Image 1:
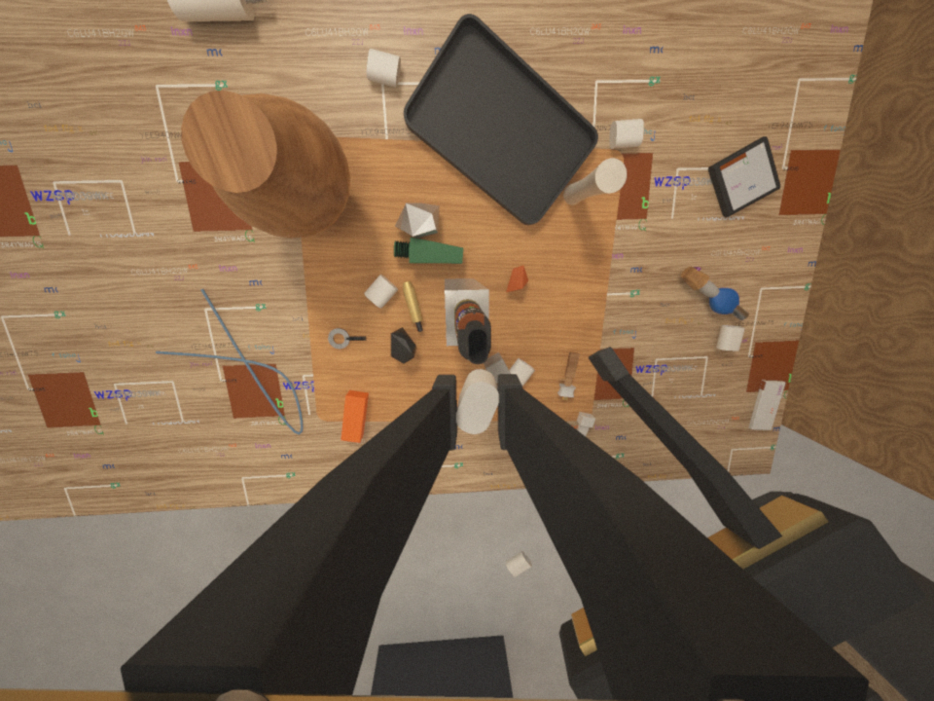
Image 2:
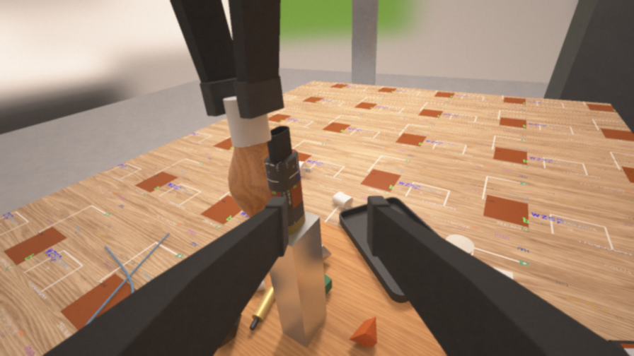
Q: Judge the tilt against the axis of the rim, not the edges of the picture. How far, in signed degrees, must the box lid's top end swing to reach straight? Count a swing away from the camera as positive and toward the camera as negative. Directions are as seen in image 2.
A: -8°
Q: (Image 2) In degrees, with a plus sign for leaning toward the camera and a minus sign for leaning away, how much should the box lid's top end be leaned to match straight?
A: +8°
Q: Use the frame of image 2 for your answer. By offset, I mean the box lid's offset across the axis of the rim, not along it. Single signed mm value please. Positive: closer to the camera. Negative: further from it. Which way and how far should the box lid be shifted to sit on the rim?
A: -14.5
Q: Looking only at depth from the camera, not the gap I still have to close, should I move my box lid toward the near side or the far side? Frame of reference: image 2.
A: Toward the far side.
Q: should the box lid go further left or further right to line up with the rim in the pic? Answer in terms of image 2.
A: further right
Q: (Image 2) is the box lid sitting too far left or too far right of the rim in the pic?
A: too far left
